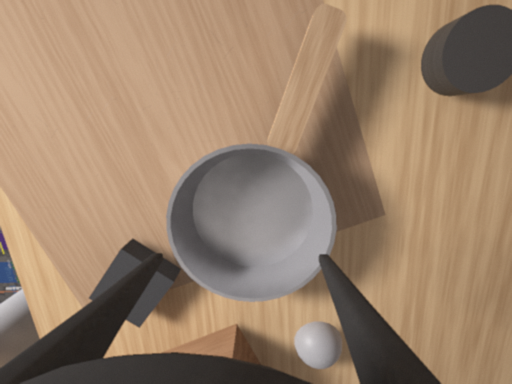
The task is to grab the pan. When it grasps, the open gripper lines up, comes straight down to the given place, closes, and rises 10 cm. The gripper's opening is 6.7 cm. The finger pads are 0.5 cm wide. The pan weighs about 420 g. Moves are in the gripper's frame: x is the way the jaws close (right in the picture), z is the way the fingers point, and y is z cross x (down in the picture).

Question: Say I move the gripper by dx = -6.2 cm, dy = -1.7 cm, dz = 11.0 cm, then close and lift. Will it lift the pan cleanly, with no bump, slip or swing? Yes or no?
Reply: No

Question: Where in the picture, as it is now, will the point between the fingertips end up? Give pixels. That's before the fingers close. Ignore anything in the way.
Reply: (176, 170)

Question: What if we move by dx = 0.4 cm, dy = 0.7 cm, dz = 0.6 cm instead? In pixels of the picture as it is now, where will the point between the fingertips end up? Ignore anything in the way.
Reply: (250, 264)

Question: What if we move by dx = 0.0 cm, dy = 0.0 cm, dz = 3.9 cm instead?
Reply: (246, 223)

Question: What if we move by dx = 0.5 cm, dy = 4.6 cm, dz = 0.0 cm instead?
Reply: (253, 343)

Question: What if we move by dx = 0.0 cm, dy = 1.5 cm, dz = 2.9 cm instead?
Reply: (245, 255)
